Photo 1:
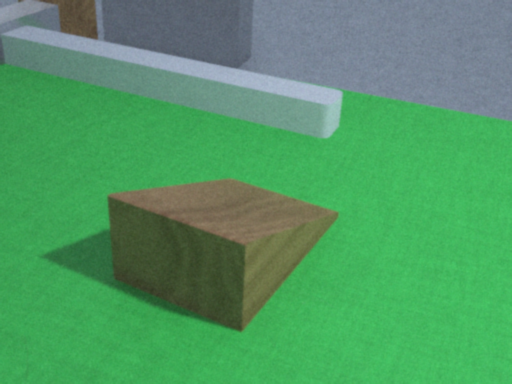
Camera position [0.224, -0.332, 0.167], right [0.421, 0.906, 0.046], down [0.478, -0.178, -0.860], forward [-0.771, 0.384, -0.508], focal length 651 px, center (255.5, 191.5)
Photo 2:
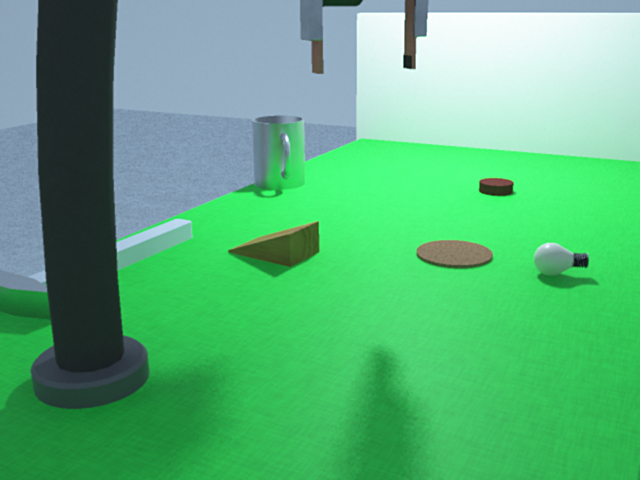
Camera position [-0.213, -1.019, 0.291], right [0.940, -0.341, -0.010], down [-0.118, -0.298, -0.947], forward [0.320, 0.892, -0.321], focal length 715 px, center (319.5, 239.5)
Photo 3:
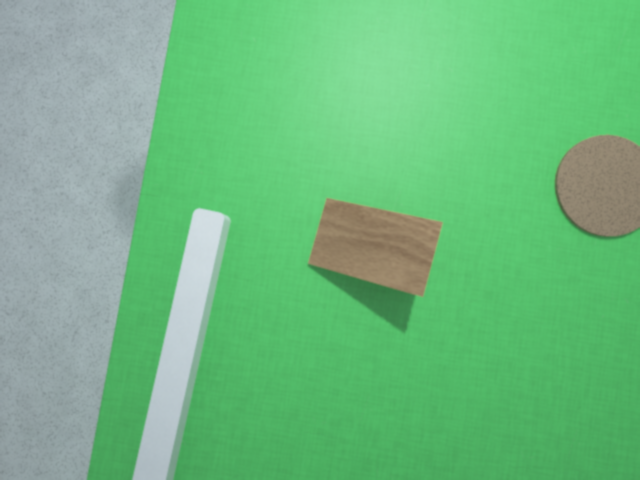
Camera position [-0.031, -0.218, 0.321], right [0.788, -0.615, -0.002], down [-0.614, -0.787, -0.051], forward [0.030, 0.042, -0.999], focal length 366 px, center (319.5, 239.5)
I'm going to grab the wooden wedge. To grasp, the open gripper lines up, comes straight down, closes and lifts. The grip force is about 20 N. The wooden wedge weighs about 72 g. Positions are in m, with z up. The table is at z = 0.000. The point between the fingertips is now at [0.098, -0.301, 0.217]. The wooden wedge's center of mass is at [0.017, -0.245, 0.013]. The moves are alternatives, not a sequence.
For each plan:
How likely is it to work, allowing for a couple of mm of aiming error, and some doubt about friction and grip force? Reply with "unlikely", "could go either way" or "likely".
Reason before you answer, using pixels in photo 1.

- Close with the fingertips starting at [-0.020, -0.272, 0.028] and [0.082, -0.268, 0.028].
Open fingertips: [129, 173] and [228, 320]
Their height above the table: 0.028 m
Way in: clear.
The fingers overlap it by 0.011 m from their tips.
They meet a corner or a slope.
That's too steep for friction to hold.
Answer: unlikely

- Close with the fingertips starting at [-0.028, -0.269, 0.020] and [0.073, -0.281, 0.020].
Open fingertips: [132, 179] and [179, 331]
Their height above the table: 0.020 m
Way in: clear.
The fingers overlap it by 0.019 m from their tips.
They meet a corner or a slope.
That's too steep for friction to hold.
Answer: unlikely
